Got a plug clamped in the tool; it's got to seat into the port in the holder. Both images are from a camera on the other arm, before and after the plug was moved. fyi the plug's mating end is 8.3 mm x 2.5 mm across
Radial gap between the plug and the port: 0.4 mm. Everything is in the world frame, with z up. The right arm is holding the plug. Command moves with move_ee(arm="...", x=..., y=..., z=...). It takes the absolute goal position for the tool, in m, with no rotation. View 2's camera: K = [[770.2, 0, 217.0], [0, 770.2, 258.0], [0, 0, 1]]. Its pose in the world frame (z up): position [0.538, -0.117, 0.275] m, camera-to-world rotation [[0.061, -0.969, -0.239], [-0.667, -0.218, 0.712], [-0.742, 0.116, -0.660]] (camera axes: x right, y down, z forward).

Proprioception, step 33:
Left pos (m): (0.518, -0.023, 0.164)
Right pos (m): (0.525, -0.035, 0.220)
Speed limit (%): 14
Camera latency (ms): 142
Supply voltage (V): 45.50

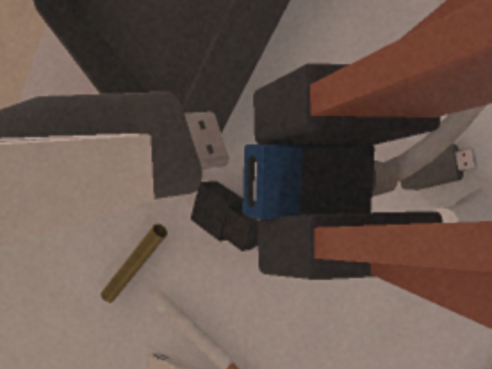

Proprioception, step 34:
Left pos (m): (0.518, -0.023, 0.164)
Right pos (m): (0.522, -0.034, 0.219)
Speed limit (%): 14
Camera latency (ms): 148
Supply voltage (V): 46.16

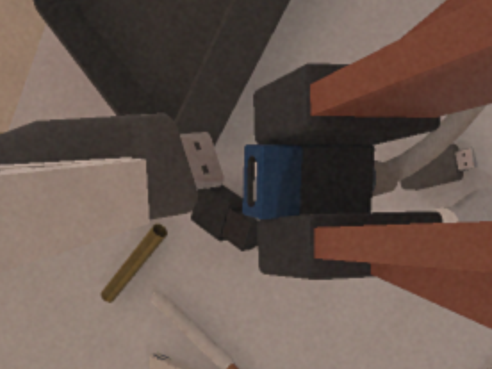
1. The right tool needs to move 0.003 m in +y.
move_ee(arm="right", x=0.522, y=-0.031, z=0.219)
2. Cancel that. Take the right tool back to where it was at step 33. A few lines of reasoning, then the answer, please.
Now at (0.522, -0.034, 0.219)
Move by (0.003, -0.001, 0.001)
x: 0.522 + 0.003 = 0.525
y: -0.034 - 0.001 = -0.035
z: 0.219 + 0.001 = 0.220
Answer: move_ee(arm="right", x=0.525, y=-0.035, z=0.220)
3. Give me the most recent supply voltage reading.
46.16 V
